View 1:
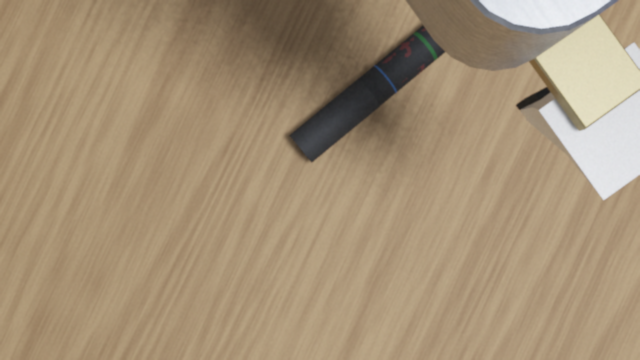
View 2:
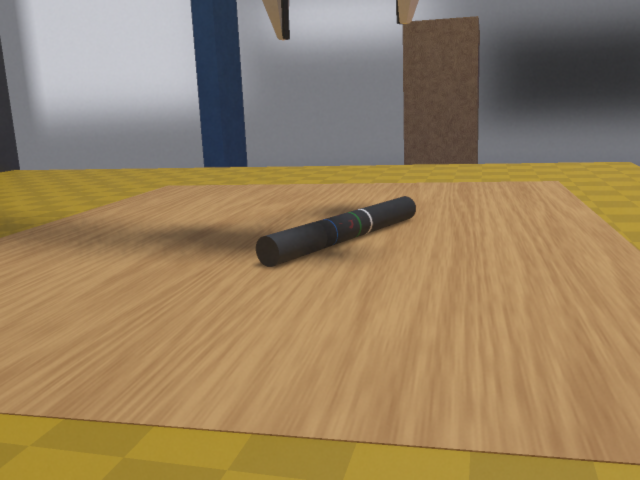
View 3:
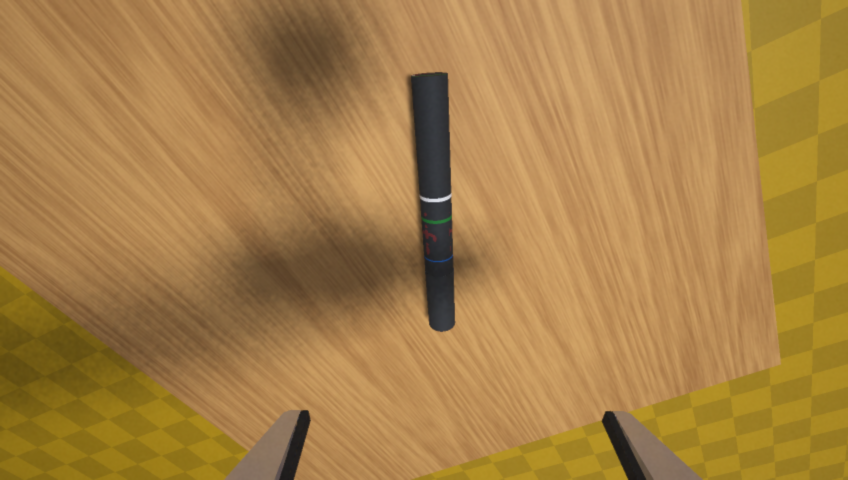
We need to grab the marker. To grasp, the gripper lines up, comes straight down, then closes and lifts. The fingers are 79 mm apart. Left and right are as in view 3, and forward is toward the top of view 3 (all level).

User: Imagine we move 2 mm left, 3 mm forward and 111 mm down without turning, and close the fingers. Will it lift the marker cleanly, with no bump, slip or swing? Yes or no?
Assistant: Yes

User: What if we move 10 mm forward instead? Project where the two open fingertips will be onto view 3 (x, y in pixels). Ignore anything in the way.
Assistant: (304, 388) and (612, 389)

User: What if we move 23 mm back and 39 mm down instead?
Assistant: (345, 362) and (547, 363)

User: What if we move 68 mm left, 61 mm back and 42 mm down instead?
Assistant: (202, 417) and (380, 418)

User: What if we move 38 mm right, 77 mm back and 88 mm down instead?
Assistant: (435, 361) and (572, 362)
